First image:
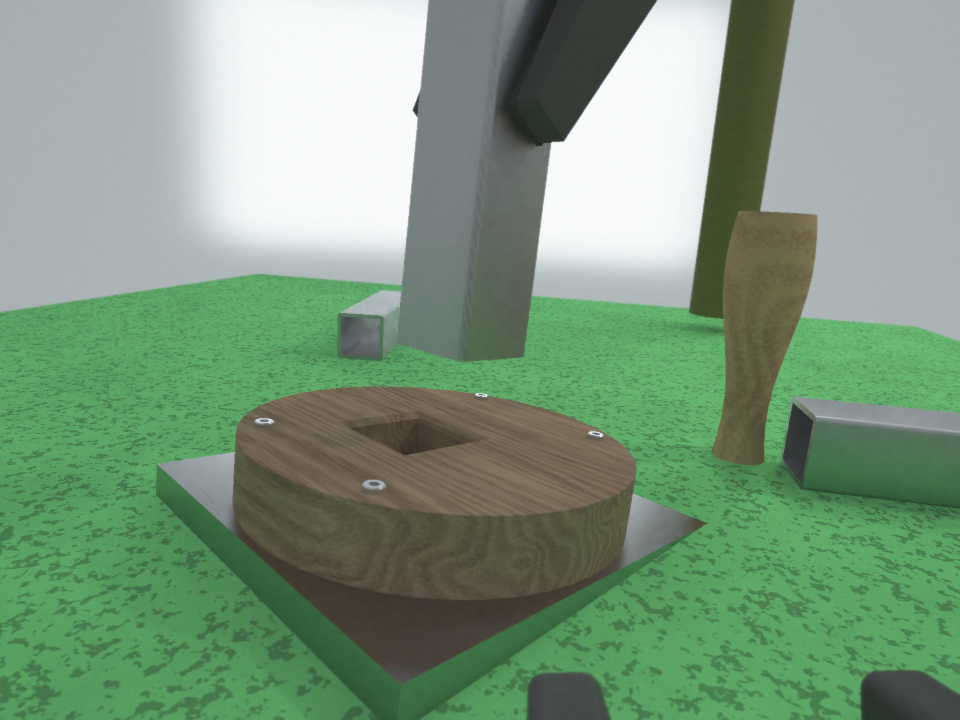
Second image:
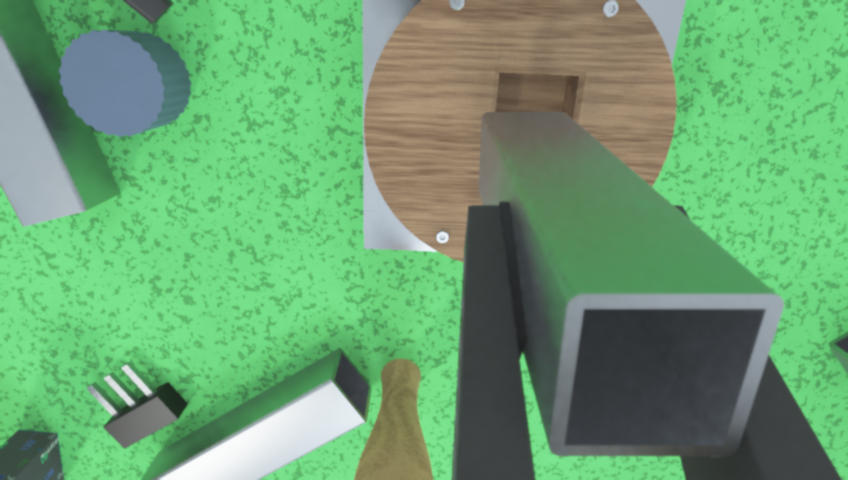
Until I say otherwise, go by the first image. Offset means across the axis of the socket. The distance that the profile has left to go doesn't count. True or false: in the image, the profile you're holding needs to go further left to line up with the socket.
True
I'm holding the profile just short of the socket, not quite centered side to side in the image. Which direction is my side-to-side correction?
Leftward.
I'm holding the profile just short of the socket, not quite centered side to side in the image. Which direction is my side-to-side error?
Rightward.
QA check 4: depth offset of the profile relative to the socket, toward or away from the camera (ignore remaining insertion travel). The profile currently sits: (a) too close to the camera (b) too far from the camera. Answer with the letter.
a
